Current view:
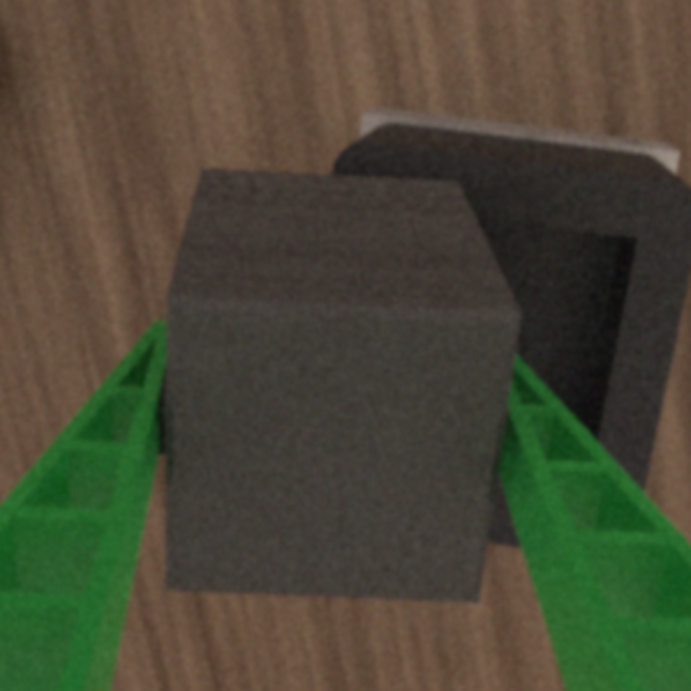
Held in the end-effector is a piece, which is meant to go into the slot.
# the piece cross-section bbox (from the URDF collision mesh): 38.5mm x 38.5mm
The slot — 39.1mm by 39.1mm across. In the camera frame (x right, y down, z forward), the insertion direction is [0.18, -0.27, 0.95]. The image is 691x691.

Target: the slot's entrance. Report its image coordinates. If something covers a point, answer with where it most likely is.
[490, 340]

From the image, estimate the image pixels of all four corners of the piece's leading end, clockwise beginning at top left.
[207, 172], [450, 184], [426, 400], [203, 391]

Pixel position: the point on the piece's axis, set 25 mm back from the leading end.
[326, 358]

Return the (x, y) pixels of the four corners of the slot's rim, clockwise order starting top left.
[386, 204], [638, 238], [591, 473], [356, 434]

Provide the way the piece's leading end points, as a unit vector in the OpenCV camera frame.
[-0.01, -0.42, 0.91]

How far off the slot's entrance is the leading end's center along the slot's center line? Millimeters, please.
Unclear when looking along the axis: about 0 to 19 mm. A look from the side would help.

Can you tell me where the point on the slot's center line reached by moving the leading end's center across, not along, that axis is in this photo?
[489, 351]

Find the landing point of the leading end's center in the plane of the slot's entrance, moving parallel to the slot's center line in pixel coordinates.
[328, 283]

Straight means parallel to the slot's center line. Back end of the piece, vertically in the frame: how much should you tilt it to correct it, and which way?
9°, up

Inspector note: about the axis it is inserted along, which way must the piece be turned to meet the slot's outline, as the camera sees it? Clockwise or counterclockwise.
clockwise

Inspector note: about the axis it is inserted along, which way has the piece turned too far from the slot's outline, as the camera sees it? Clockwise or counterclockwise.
counterclockwise

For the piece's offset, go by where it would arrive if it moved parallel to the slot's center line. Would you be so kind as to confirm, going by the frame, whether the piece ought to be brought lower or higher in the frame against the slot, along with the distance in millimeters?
Lower, 8.3 mm

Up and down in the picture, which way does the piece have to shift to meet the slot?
Down

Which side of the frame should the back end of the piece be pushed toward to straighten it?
Left

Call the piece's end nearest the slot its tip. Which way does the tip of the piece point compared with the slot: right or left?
Left
